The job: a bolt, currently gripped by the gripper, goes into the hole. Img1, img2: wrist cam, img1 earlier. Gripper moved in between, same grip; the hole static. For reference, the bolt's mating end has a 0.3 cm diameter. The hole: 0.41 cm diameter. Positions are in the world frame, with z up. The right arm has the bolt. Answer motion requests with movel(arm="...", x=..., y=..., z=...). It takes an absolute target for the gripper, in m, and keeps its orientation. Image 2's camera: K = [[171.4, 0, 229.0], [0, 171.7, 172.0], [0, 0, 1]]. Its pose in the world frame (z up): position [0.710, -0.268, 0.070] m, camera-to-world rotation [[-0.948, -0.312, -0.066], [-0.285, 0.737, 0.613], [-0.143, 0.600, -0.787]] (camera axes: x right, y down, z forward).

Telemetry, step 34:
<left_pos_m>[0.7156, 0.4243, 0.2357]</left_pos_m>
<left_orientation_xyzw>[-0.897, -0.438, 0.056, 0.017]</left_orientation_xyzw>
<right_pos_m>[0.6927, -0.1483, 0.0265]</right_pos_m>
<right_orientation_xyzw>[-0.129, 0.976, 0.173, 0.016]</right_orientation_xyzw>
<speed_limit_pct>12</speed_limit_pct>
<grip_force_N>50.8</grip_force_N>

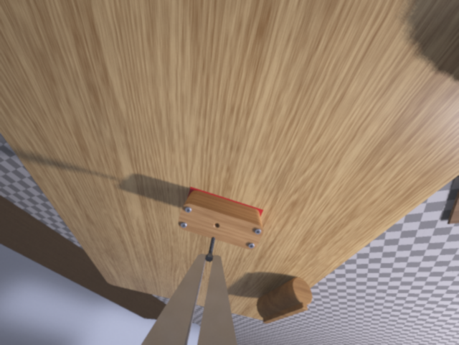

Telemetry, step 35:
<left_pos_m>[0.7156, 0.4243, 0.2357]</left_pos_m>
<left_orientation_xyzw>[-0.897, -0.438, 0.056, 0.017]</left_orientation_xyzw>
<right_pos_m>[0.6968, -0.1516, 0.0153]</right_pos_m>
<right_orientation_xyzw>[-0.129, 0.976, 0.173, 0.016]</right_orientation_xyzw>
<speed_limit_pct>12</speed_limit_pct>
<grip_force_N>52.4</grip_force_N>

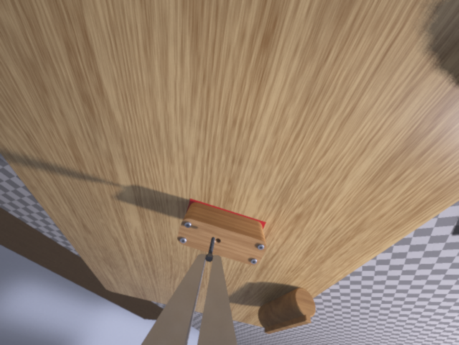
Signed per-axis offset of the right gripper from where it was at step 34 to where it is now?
[0.0041, -0.0033, -0.0112]
